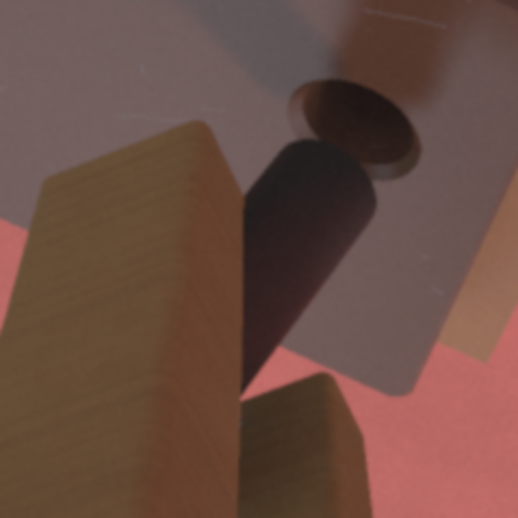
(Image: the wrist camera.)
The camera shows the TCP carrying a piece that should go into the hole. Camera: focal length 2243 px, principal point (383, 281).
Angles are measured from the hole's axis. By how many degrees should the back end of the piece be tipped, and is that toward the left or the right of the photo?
7.7°, toward the right.

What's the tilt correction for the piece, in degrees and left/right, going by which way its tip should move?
7.7° left

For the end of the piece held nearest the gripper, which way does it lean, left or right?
left

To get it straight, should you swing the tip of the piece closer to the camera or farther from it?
closer

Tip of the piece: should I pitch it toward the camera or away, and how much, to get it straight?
Toward, 6.6°

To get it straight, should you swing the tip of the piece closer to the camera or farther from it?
closer
